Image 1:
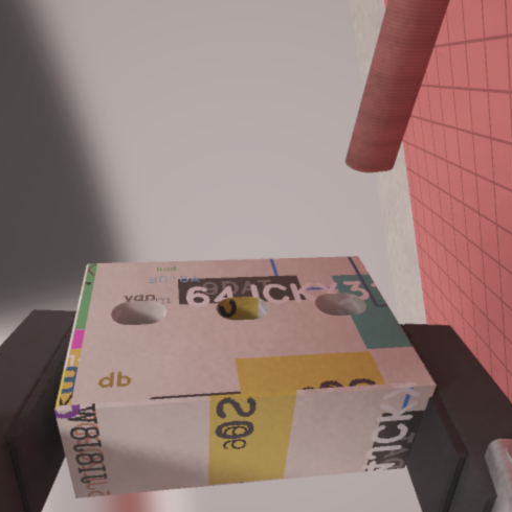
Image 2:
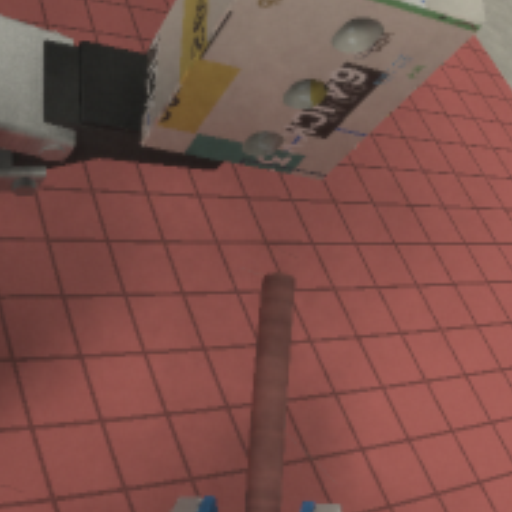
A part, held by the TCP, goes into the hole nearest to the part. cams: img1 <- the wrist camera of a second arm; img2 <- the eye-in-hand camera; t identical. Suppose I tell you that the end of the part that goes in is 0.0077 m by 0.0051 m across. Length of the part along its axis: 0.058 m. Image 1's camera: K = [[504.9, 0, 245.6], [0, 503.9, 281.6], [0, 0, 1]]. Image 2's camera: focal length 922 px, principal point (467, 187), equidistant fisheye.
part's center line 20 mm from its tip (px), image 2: (269, 403)
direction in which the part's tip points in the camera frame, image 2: [0.00, -0.89, 0.45]
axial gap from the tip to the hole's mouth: 23.9 mm
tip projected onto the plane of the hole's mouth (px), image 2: (275, 151)
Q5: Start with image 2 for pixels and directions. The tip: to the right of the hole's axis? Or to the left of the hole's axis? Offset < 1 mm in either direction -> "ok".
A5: right
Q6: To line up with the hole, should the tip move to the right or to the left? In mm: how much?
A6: left, 2.1 mm
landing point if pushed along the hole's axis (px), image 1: (343, 293)
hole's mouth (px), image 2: (262, 144)
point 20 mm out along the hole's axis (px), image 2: (264, 253)
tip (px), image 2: (278, 281)
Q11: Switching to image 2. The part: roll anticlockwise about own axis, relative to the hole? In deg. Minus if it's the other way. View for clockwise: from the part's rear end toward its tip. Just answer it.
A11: +16
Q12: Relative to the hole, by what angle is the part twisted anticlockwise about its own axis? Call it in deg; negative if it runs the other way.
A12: +16
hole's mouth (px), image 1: (340, 304)
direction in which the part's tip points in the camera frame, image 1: [-0.12, 0.76, 0.64]
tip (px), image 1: (369, 163)
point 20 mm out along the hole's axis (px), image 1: (362, 196)
